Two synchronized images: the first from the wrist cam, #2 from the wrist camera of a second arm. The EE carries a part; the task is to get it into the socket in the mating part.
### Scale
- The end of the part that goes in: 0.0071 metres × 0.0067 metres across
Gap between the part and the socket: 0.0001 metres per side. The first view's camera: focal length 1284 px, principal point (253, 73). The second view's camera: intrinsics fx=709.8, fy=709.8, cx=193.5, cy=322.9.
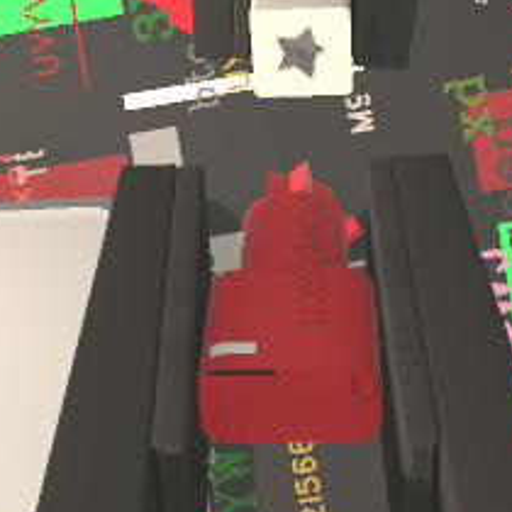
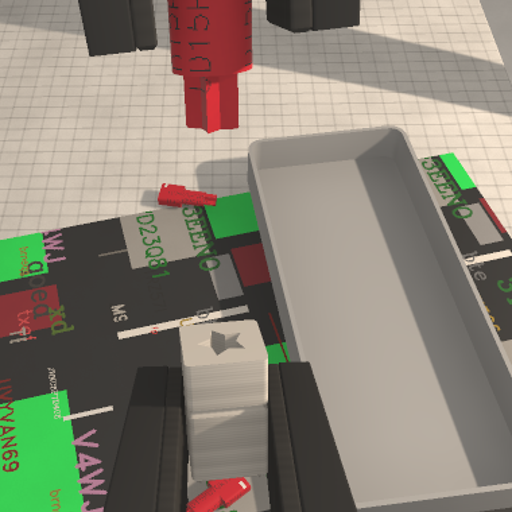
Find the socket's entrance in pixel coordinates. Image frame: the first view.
(301, 53)
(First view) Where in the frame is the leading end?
(296, 189)
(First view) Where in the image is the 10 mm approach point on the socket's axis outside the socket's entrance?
(300, 88)
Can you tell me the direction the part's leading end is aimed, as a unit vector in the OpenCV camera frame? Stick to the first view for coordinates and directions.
[0.05, -0.40, 0.91]
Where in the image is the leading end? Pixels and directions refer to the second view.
(214, 125)
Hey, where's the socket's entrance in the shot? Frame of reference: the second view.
(222, 341)
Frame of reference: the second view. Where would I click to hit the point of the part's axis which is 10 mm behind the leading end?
(211, 46)
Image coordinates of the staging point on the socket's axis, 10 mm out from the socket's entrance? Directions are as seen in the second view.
(220, 284)
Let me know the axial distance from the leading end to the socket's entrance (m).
0.0337 m
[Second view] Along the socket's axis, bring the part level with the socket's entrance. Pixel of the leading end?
(221, 342)
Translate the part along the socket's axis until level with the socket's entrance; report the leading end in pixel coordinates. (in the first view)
(301, 52)
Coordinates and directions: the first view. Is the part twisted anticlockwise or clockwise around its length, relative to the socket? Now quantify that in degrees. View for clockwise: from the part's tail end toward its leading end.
clockwise, 1 deg
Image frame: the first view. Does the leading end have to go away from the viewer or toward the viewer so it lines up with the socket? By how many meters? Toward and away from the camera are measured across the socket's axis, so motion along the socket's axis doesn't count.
0.0000 m
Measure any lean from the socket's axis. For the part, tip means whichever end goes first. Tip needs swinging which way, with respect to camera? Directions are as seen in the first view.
Toward the camera.
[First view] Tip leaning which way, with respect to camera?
Away from the camera.
